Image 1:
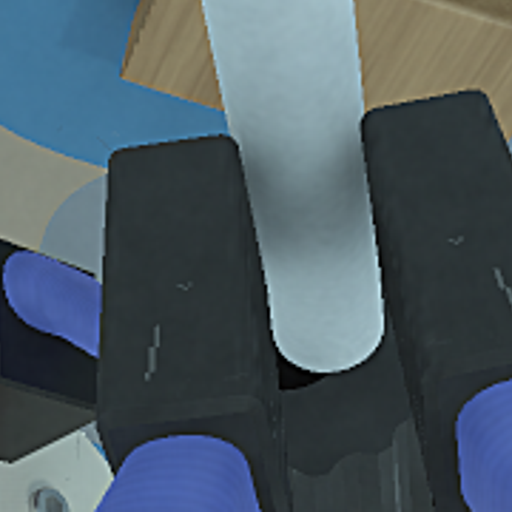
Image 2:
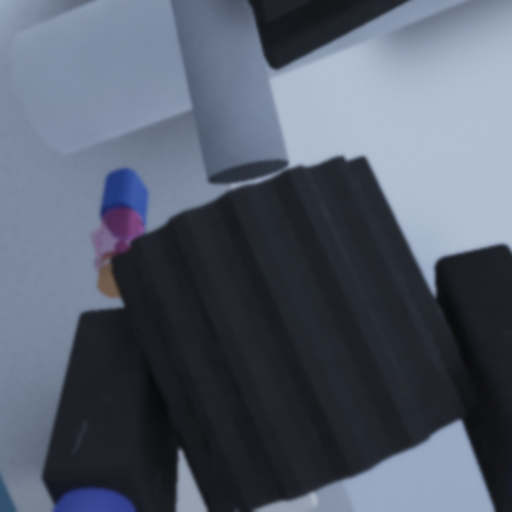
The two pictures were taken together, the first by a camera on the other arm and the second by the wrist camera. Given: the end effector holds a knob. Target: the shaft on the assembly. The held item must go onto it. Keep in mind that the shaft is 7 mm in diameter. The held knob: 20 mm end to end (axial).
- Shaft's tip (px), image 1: x=328, y=325
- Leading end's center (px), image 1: x=286, y=349
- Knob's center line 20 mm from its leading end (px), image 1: x=311, y=506
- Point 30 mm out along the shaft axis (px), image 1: x=355, y=502
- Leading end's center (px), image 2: x=241, y=219
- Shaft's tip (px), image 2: x=248, y=172
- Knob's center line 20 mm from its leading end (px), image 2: x=344, y=453
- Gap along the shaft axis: 4.2 mm
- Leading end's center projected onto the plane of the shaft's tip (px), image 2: x=230, y=168
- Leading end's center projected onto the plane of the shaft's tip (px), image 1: x=280, y=317
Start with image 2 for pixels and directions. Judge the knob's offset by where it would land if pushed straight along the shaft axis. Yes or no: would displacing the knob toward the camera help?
No
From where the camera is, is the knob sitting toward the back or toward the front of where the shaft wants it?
front
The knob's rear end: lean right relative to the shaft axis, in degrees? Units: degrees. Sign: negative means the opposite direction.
+10
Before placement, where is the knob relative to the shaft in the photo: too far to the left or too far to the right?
It's too far to the left.
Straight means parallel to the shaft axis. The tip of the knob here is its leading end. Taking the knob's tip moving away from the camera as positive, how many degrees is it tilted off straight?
2°
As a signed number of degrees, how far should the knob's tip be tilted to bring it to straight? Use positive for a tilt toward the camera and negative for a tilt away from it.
+2°
